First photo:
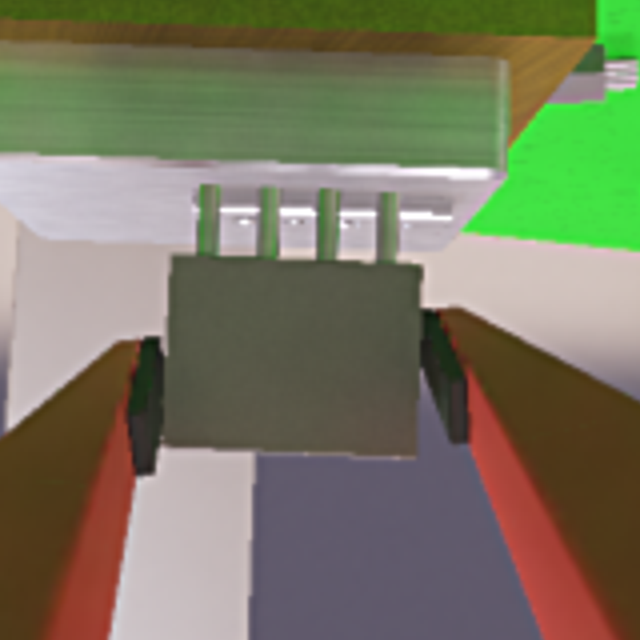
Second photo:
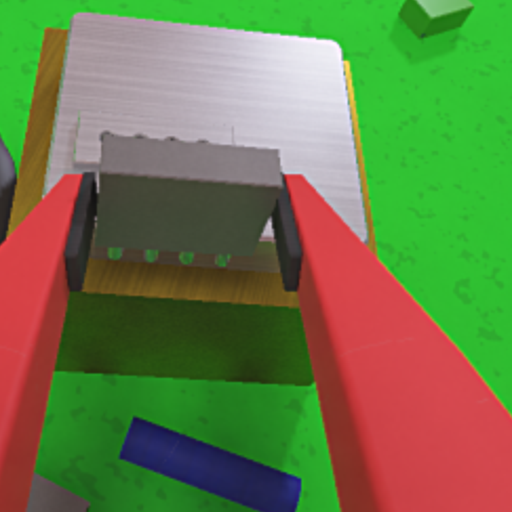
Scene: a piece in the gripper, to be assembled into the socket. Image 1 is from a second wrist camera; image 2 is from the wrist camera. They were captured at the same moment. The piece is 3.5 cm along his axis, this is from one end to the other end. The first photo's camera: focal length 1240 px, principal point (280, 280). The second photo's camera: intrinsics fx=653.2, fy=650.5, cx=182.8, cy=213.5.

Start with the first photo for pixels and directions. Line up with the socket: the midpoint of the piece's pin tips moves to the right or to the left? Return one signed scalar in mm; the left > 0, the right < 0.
-3.2
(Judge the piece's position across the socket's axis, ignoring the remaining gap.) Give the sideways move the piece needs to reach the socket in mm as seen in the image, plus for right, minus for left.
+3.2 mm
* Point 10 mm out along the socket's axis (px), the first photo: (318, 284)
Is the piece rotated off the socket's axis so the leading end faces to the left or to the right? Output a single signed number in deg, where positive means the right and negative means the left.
1
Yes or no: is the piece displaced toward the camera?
Yes
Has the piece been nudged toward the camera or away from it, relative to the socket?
Toward it
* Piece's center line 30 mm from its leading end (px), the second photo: (188, 176)
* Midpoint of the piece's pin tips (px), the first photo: (299, 189)
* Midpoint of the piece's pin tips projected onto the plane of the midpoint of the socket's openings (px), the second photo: (167, 259)
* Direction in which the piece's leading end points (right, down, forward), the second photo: [-0.14, 0.56, 0.82]
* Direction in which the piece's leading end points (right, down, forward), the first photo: [0.04, -1.00, 0.07]
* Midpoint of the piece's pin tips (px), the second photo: (168, 257)
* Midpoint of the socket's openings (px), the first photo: (320, 223)
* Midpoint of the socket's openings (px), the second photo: (156, 142)
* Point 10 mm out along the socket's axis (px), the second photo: (160, 117)
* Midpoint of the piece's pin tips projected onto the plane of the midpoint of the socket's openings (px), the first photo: (300, 179)
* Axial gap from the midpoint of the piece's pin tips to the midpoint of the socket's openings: 1.4 mm
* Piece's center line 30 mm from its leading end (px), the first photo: (290, 413)
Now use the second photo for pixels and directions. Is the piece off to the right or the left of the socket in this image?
The right
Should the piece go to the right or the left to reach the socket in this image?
The left
